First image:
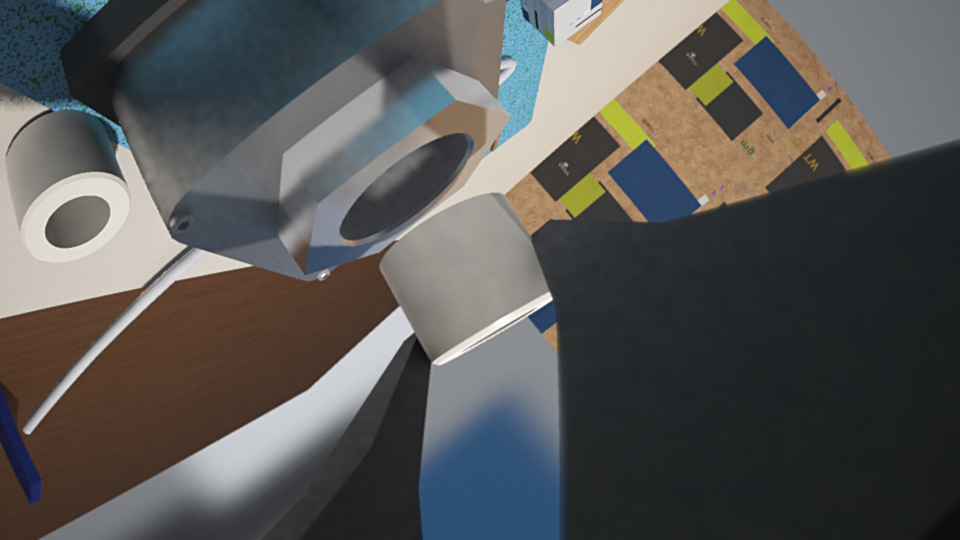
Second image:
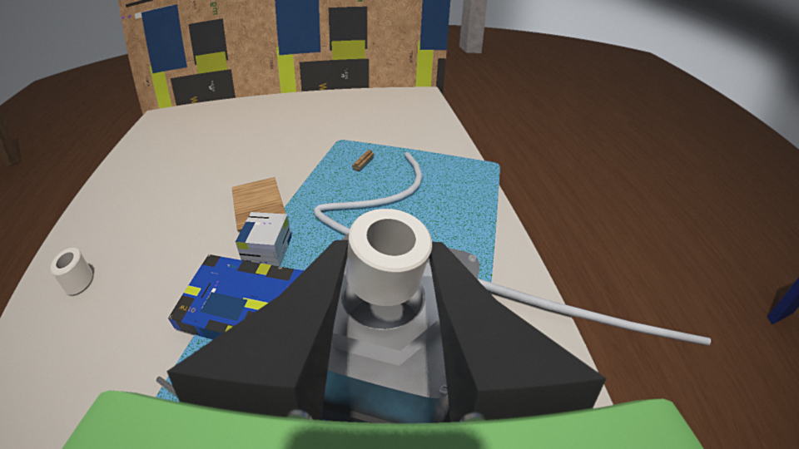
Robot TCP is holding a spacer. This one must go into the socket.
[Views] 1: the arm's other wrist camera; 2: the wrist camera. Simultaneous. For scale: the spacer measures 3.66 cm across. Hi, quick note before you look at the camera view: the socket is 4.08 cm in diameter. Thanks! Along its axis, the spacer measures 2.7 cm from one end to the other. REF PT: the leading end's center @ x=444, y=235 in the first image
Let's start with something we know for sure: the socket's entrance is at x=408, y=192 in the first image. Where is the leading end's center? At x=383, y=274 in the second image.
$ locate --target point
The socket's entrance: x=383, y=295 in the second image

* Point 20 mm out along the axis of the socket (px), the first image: x=456, y=252
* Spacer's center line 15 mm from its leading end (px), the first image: x=474, y=286
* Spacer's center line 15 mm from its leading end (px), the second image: x=387, y=254
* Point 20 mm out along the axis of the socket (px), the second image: x=383, y=268
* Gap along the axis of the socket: 14.4 mm
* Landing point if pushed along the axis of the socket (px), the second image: x=383, y=293
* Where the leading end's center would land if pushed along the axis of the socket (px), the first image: x=410, y=192
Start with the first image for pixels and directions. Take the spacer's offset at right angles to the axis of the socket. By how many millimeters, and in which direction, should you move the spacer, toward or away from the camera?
1.3 mm toward the camera
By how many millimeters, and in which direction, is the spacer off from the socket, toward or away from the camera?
1.3 mm away from the camera
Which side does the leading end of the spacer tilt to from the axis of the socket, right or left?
Right
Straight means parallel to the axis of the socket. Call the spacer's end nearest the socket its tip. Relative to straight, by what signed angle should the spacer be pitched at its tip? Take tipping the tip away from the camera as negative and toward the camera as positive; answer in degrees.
+4°
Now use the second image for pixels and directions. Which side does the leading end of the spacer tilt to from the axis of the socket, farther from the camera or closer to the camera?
Farther
